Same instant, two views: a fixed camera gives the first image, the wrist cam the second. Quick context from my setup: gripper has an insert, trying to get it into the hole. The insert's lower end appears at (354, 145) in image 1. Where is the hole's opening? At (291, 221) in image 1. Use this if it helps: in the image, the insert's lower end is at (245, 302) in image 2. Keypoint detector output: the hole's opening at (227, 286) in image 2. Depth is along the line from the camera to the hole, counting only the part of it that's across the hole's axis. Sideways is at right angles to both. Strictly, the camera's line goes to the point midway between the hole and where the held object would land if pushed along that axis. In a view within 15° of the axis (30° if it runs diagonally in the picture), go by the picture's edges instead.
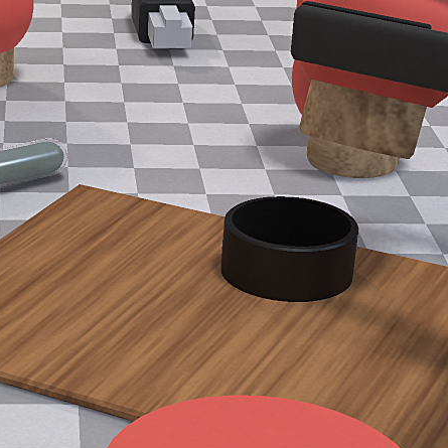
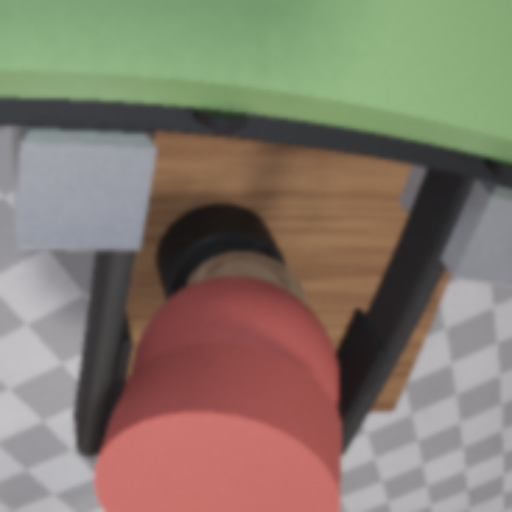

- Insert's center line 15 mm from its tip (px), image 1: (375, 70)
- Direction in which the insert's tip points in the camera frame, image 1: [-0.22, 0.95, 0.21]
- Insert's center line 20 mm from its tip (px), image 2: (236, 373)
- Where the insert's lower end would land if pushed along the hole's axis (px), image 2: (222, 245)
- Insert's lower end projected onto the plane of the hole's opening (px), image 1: (344, 228)

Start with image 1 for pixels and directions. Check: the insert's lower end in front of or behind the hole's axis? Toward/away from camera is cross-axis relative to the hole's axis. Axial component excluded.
In front

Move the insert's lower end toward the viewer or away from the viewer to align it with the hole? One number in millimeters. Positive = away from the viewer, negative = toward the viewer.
1.0

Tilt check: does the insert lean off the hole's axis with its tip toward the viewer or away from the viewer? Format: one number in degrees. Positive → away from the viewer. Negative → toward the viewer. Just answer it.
-18.2

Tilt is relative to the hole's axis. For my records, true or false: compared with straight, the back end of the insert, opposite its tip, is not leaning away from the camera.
False

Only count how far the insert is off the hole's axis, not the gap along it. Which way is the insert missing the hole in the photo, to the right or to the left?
It's missing it to the right.

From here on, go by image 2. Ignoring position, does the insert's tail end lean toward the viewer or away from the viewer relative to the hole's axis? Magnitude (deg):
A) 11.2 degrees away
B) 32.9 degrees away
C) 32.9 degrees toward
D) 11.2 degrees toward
D

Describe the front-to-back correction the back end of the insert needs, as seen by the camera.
Leaning away from the camera
